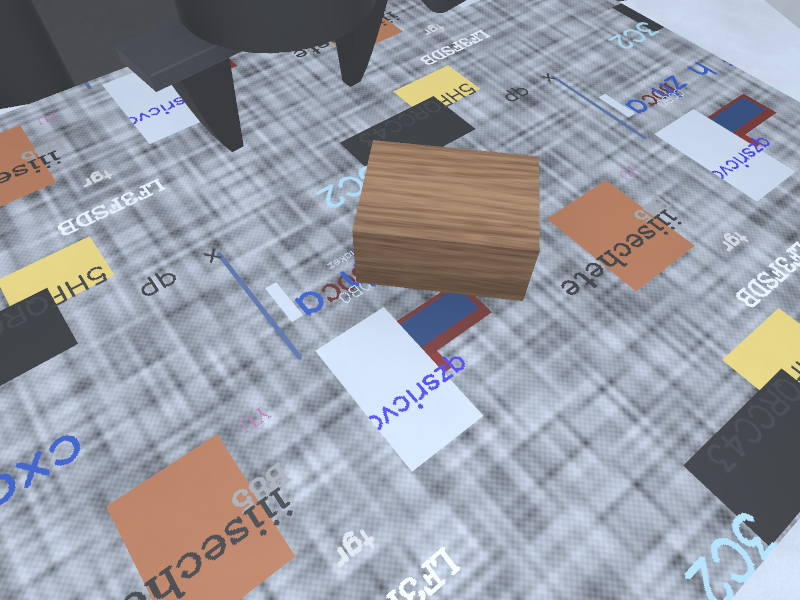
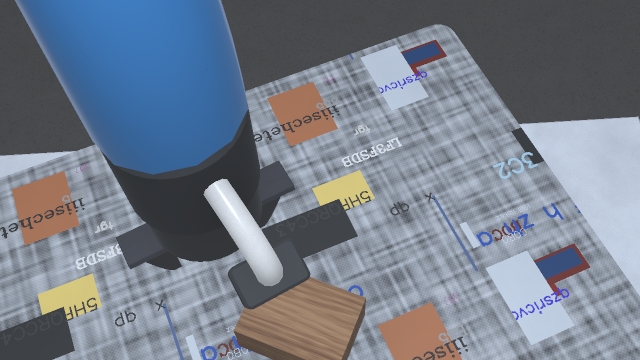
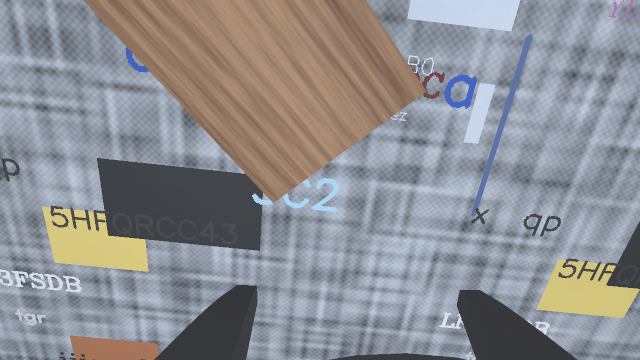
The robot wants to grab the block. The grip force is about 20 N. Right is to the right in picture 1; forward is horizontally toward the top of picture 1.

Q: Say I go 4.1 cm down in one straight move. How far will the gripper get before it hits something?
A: All the way
